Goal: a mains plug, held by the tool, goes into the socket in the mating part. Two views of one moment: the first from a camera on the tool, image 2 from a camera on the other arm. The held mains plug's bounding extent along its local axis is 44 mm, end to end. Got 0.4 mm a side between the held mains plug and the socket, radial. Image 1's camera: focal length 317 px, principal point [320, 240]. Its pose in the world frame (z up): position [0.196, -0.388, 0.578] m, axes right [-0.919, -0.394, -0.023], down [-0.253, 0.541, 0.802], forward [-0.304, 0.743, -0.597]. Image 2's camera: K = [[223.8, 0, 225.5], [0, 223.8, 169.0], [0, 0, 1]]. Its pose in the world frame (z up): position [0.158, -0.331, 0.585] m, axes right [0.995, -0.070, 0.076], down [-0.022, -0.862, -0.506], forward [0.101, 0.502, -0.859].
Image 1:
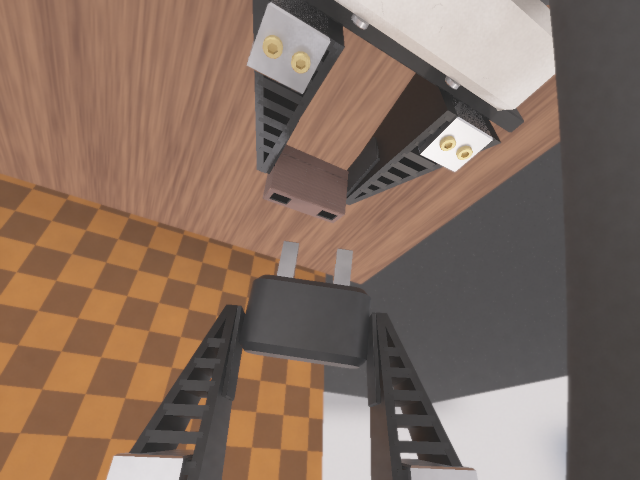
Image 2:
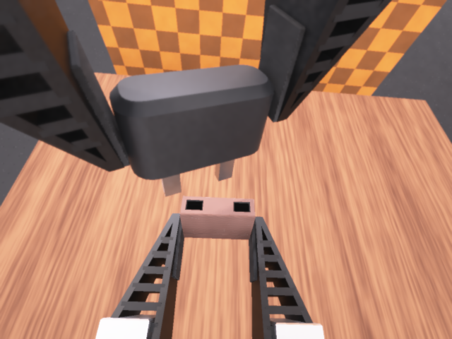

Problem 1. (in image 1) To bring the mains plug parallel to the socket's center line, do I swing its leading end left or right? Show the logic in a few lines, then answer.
Leading end at [318, 246]
30 mm back along its center line: [307, 319]
If it were straight, that would be at [310, 320]
The difference has a component of 2.7 px left
At about 2.7 px/mm, that's 2.7 / 2.7 = 1.0 mm
Its back end leans asin(1.0 / 30) = 2° that way, so its leading end points right
Answer: left
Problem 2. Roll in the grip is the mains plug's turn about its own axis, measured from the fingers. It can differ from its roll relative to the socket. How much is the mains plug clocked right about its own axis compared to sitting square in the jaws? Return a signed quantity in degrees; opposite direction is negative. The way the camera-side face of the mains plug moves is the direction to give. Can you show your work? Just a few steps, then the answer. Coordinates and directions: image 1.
Across its leading end, its midline runs from [284, 242] to [352, 251]
Square in the fingers, that would run from [284, 242] to [352, 251]
So it's rolled about 0°
Answer: 0
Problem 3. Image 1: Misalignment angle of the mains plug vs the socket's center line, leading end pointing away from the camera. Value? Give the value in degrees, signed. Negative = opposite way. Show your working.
If it were straight, the mains plug would be seen about 66° from end-on
It's seen about 65° from end-on
Its back end leans 66 - 65 = 1° towards the camera, so its leading end points away from the camera
Answer: 1
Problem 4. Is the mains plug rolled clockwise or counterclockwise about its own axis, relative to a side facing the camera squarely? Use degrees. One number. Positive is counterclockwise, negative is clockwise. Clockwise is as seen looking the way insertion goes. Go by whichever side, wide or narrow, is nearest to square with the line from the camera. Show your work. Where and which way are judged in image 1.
Across its leading end, its midline runs from [284, 242] to [352, 251]
Square to the camera, that would run from [284, 241] to [352, 251]
So it's rolled about 1° counterclockwise
Answer: 1
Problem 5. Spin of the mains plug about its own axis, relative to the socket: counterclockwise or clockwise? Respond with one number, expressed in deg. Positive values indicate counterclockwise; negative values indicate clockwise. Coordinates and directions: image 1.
25
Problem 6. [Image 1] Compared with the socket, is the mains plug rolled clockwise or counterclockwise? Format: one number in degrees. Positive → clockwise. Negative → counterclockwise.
-25
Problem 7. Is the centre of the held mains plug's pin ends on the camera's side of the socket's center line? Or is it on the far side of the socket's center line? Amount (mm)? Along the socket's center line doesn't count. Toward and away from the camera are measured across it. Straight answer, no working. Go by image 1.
far side, 3.1 mm
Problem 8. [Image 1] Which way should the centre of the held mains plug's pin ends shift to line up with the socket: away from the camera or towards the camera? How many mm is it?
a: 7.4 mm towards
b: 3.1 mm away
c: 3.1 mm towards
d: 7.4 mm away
c
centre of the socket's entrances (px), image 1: [304, 207]
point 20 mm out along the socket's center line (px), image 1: [298, 250]
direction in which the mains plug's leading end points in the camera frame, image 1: [0.13, -0.89, 0.44]
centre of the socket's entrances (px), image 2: [218, 205]
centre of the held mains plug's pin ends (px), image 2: [198, 183]
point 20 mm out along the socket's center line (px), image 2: [219, 177]
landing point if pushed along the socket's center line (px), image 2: [200, 205]
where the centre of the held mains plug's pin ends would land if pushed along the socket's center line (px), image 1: [322, 213]
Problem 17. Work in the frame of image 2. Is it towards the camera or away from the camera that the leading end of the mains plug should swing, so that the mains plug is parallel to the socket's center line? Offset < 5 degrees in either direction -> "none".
none
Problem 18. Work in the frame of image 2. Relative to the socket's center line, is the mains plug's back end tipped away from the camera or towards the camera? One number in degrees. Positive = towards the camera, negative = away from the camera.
0
